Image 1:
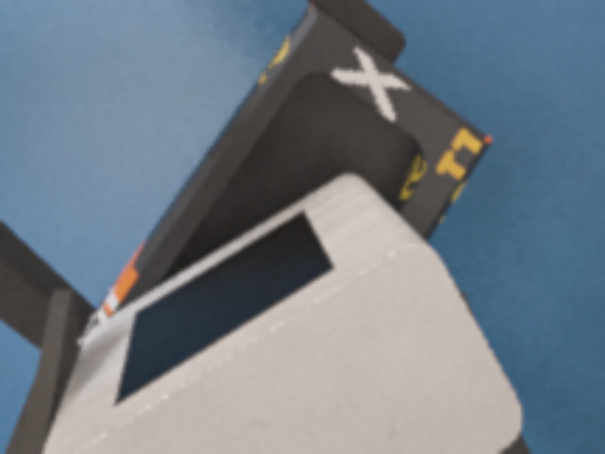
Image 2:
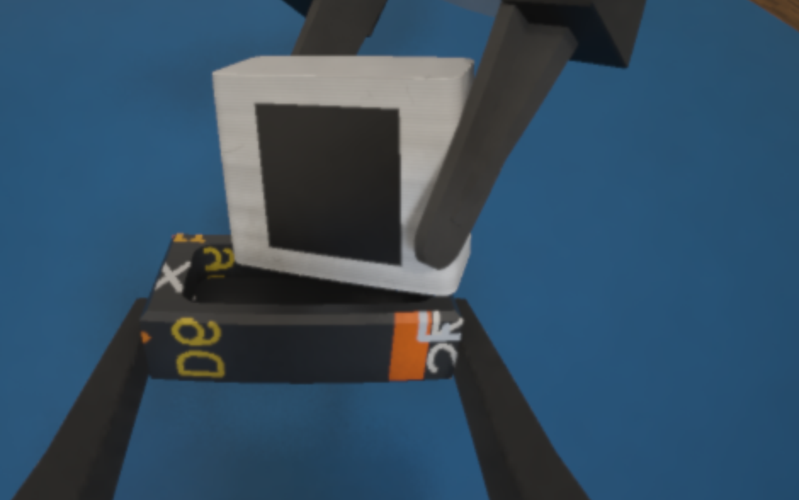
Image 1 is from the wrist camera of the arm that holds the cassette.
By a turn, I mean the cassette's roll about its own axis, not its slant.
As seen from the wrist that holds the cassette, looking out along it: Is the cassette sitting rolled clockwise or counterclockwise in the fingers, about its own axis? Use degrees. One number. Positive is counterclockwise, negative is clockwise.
29
